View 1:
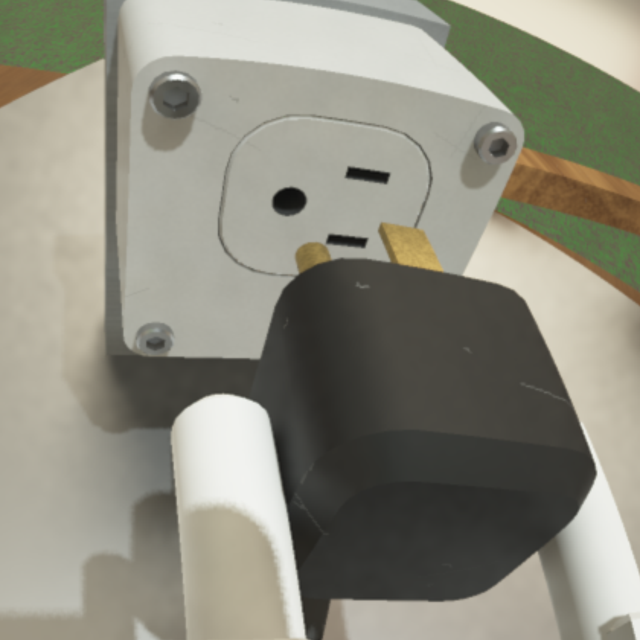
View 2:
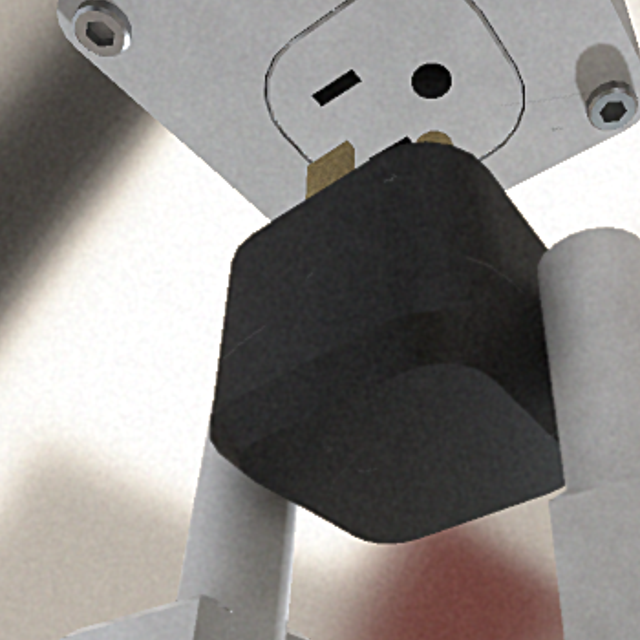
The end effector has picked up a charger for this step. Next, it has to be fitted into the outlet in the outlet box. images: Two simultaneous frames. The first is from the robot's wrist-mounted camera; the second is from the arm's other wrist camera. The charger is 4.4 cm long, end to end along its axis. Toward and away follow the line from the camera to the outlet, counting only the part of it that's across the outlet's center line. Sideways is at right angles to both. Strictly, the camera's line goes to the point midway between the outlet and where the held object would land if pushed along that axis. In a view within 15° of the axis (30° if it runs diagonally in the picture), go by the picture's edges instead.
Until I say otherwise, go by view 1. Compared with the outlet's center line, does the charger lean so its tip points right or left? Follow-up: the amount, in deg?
3° right
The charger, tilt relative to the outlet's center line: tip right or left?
Right
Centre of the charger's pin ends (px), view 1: (352, 258)
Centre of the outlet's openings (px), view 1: (326, 205)
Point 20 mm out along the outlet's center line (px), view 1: (365, 292)
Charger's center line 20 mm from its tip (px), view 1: (387, 366)
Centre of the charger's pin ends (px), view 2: (394, 168)
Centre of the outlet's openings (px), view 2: (395, 103)
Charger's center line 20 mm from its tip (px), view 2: (401, 282)
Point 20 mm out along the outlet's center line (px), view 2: (393, 203)
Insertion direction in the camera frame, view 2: [0.00, -0.82, 0.58]
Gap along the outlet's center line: 13.3 mm
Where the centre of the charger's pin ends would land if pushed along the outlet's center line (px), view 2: (395, 104)
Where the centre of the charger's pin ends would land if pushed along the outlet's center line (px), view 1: (327, 204)
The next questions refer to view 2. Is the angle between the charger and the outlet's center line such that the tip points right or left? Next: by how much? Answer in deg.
3° left
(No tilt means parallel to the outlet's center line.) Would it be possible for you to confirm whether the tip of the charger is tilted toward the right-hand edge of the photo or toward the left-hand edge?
It is tilted toward the left-hand edge.
